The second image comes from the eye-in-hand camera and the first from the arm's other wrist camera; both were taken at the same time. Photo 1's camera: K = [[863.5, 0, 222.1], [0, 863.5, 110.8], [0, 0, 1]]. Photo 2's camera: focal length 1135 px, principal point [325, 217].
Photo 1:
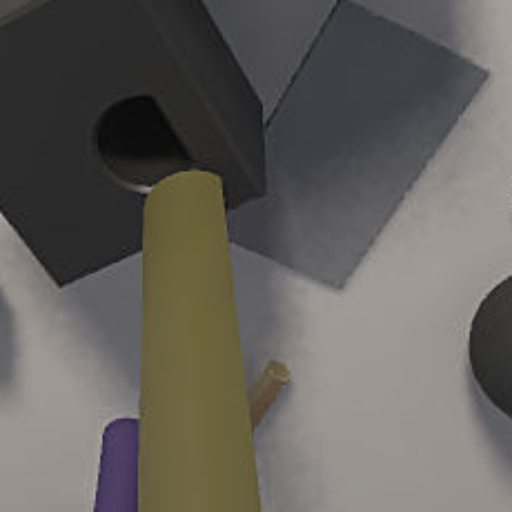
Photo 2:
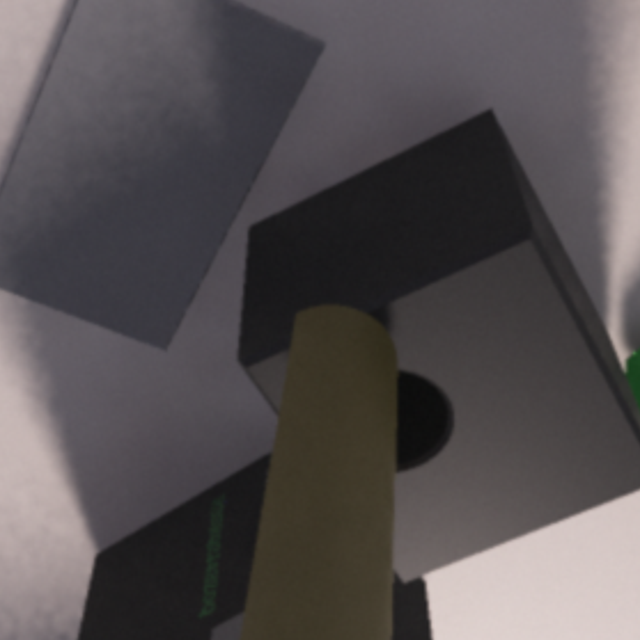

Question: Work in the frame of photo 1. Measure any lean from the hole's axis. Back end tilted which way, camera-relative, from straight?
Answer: Away from the camera.

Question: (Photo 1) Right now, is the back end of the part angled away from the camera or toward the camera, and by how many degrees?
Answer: Away from the camera, 1.6 degrees

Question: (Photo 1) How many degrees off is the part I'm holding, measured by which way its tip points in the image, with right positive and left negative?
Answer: -5.1°

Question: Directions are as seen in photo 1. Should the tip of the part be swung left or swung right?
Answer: It should be swung right.

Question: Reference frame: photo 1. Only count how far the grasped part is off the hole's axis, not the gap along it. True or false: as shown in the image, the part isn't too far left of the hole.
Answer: True

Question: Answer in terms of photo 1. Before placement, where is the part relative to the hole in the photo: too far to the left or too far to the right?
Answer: It's too far to the right.

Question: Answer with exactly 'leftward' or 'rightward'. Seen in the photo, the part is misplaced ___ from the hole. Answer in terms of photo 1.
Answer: rightward

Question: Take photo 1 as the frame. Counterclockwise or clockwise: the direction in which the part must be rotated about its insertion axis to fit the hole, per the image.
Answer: counterclockwise

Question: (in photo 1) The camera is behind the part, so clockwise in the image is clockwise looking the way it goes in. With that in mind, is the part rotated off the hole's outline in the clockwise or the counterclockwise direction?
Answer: It's rotated off in the clockwise direction.

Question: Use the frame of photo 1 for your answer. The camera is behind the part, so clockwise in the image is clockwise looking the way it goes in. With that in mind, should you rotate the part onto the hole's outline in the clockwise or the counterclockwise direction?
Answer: Rotate it in the counterclockwise direction.

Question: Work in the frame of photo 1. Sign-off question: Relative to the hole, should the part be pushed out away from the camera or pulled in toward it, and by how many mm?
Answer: In toward the camera, 13.8 mm

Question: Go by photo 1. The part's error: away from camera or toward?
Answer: Away from the camera.

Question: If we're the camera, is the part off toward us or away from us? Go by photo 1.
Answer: away from us
